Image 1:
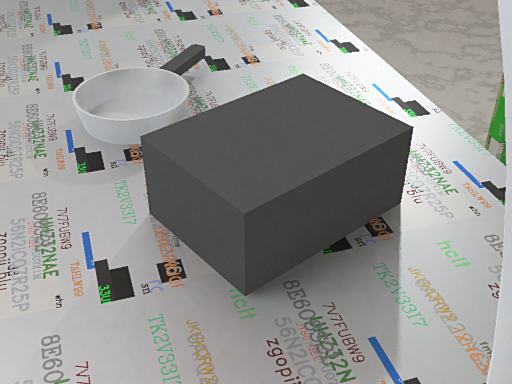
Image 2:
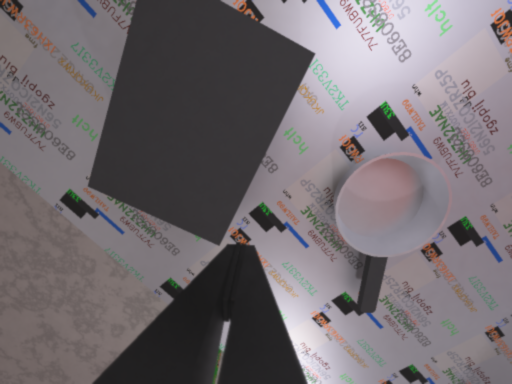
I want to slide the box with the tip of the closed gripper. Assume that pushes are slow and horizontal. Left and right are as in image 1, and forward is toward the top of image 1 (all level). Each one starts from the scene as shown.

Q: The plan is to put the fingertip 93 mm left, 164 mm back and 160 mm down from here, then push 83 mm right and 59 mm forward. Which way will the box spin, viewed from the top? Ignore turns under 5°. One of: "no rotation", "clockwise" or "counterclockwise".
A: no rotation

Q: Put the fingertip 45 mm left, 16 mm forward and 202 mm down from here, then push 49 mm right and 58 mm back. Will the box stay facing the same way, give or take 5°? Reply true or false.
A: true

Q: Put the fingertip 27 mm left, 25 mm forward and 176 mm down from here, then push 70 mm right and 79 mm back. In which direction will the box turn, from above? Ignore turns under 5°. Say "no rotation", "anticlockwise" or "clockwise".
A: clockwise

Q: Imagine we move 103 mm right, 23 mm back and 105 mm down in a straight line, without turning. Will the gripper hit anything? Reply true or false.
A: false

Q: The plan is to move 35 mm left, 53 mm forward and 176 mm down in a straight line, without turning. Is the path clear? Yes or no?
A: Yes

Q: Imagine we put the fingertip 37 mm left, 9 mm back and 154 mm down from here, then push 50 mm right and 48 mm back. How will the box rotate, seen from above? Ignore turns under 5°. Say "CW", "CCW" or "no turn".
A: no turn

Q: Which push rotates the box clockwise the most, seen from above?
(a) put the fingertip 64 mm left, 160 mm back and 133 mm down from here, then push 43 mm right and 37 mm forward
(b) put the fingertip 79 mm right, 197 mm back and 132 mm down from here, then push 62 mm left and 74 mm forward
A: (b)

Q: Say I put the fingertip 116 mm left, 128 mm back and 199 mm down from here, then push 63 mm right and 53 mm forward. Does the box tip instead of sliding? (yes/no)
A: no

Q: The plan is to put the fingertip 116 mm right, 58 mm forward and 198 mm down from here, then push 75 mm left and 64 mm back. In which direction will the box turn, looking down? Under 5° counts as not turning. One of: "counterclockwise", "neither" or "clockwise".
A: counterclockwise
